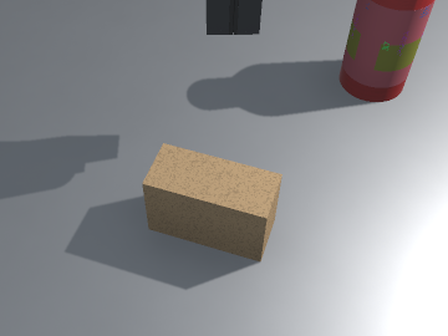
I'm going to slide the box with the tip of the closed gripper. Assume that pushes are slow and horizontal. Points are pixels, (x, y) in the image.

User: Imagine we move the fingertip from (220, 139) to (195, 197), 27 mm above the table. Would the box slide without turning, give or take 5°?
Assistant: No.
